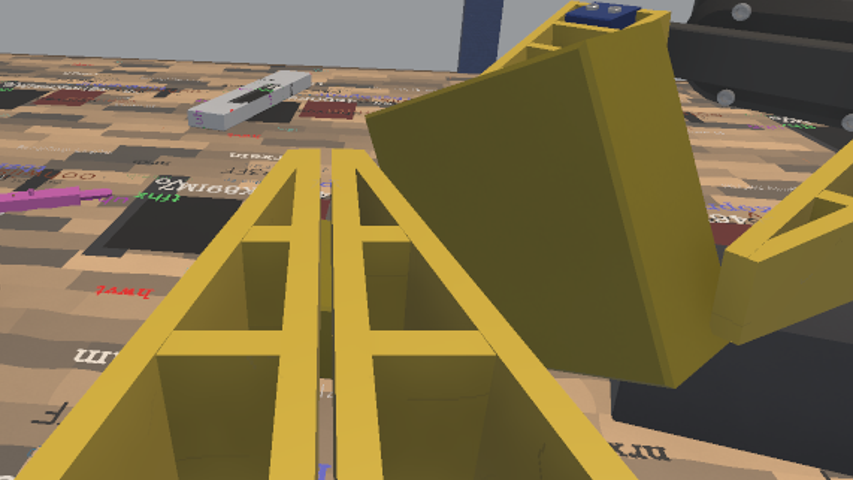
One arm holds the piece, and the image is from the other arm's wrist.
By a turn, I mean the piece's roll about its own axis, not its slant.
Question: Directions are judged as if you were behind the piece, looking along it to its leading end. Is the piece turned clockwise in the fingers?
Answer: yes
